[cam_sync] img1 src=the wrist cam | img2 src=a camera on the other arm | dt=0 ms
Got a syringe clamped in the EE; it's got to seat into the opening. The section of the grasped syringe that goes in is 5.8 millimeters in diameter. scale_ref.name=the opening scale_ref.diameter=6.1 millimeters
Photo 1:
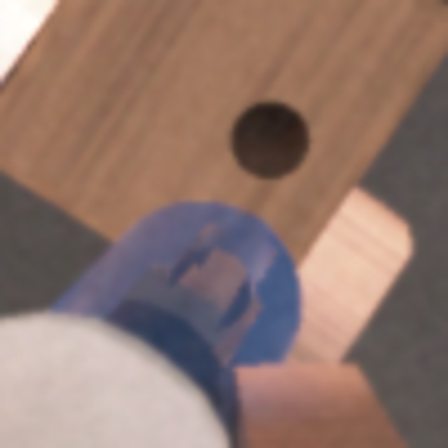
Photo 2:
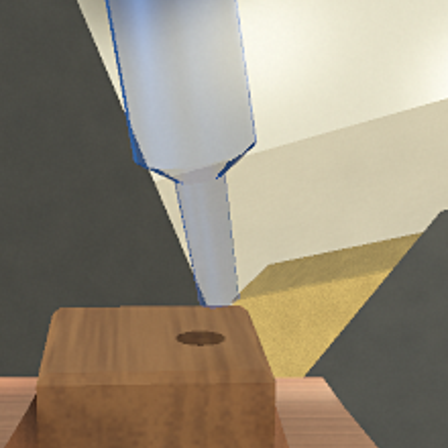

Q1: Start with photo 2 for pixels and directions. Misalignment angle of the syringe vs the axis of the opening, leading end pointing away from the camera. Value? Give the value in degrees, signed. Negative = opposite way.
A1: 7
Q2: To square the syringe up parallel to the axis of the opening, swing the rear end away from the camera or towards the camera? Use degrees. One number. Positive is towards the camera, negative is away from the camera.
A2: -7
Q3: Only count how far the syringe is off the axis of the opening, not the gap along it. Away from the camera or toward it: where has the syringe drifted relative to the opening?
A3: Toward it
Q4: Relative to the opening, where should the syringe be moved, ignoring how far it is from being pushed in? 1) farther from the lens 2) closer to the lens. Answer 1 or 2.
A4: 1
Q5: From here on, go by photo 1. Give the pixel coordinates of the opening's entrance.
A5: [270, 140]
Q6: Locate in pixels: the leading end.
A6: [244, 242]
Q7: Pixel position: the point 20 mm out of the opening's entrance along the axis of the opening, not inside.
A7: [285, 191]
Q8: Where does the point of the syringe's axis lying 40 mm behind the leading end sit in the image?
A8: [137, 388]
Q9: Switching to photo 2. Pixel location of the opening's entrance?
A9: [200, 338]
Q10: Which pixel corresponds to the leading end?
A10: [219, 299]
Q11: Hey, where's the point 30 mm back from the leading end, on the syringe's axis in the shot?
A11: [178, 41]
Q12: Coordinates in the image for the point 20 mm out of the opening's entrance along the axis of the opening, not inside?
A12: [201, 177]
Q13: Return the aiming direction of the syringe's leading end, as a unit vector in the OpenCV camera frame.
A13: [0.16, 0.92, 0.36]
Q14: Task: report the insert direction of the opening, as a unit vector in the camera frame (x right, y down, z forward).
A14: [0.00, 0.97, 0.25]
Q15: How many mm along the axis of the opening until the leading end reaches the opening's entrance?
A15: 6.7 mm
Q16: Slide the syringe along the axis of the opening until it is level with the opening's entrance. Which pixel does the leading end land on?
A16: [218, 354]
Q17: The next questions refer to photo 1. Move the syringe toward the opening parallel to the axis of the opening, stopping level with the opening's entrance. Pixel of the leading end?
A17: [240, 224]
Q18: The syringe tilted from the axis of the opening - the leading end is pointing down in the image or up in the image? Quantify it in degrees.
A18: 0 degrees
